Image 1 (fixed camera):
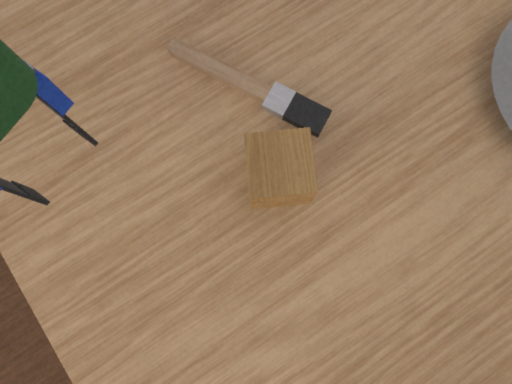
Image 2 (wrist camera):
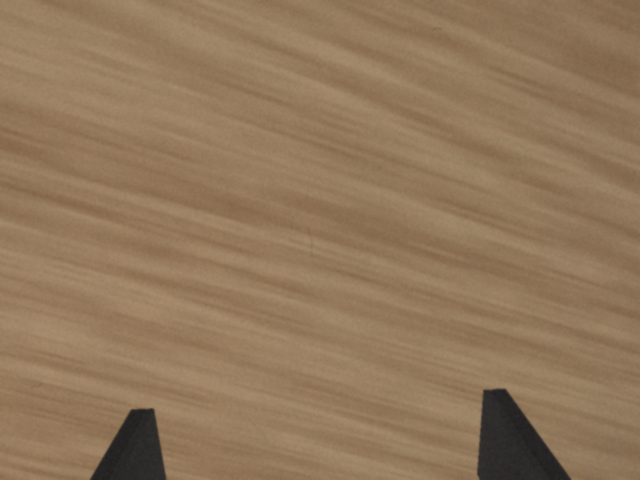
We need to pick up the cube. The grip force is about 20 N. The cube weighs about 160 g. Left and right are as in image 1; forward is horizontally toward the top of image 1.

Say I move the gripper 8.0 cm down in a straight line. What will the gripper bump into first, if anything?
The table
